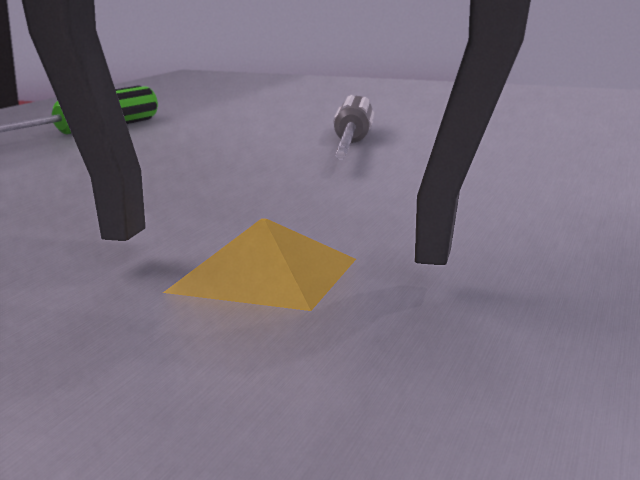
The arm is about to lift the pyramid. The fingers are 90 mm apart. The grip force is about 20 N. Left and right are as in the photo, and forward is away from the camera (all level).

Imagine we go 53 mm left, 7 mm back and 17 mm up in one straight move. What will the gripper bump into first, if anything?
Nothing
